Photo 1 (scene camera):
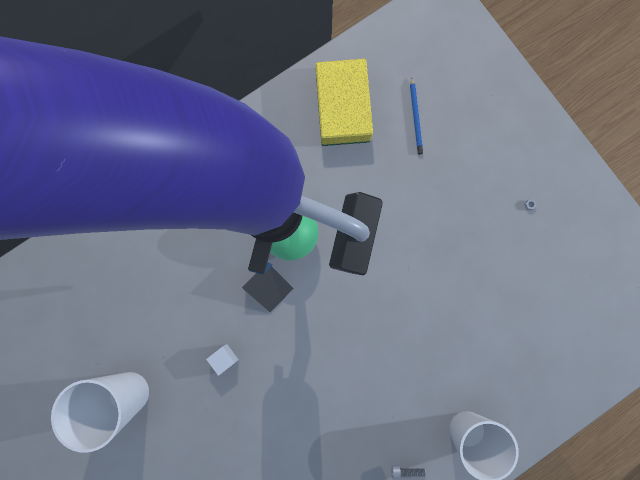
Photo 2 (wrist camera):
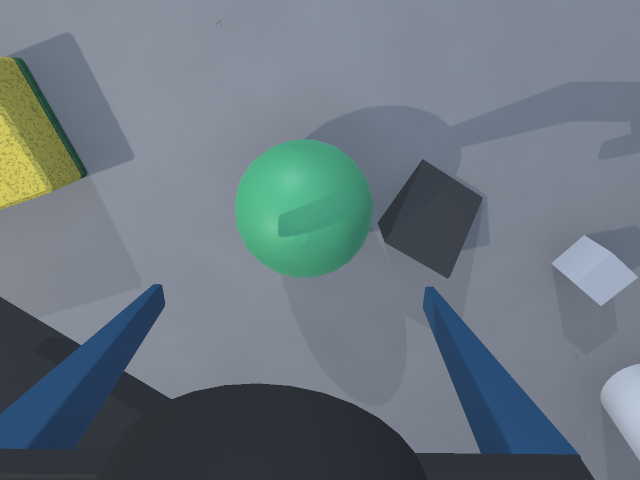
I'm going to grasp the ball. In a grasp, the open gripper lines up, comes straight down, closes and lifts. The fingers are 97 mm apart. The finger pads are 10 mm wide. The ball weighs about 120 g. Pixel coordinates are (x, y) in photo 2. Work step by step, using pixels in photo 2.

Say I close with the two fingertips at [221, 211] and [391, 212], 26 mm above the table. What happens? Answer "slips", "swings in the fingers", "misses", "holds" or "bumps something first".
Way in: clear.
The fingers overlap it by 47 mm from their tips.
Width at the pads: 72 mm
Once gripped, the pads press on it head-on.
Weight: about 120 g
Center of mass: [304, 209], 5 mm horizontally from the middle of where it's gripped
The pads can hold that.
Answer: holds
